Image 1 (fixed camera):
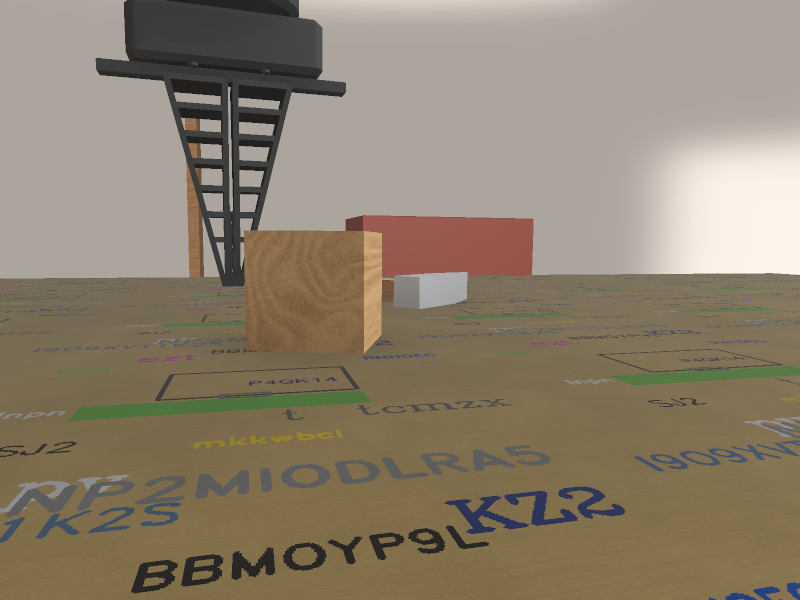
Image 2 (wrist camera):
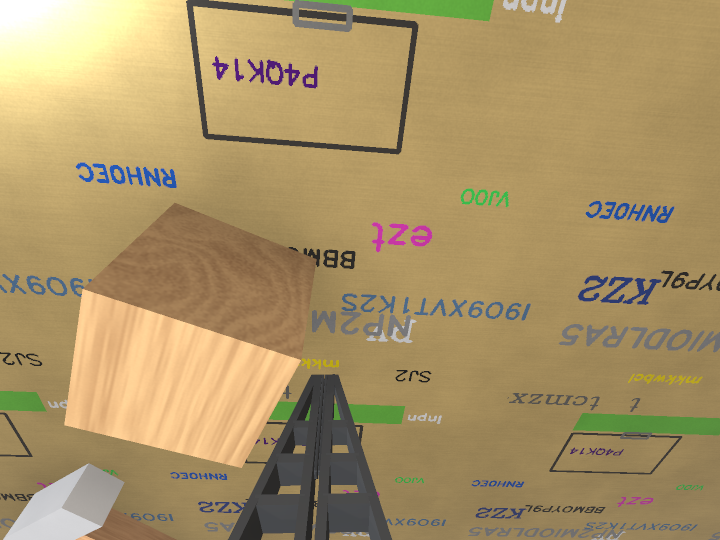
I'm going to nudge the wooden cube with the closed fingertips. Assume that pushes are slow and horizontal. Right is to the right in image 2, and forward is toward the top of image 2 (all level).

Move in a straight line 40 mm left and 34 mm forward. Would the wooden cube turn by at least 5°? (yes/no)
yes

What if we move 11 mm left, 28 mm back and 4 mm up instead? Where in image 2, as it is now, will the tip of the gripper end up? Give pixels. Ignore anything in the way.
(301, 433)

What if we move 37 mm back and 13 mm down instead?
(330, 412)

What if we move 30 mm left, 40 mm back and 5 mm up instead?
(258, 453)

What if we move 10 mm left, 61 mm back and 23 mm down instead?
(314, 425)
